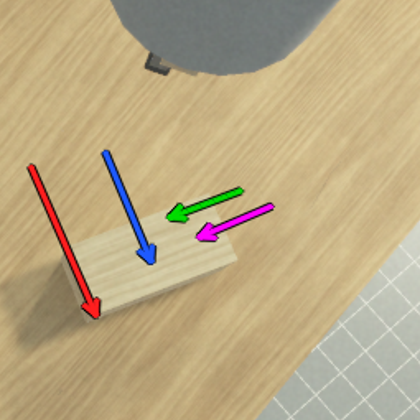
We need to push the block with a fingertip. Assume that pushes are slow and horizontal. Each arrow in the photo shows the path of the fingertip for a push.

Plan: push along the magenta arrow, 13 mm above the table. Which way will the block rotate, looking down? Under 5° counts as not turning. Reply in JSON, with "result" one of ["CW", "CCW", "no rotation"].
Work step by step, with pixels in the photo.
The push goes from [270, 206] to [200, 236].
In the photo, it goes mostly left.
The center of mass is at [145, 259].
The push's line passes through the center of mass.
Pushing left, through the center of mass, slides it with almost no turn.
Answer: {"result": "no rotation"}
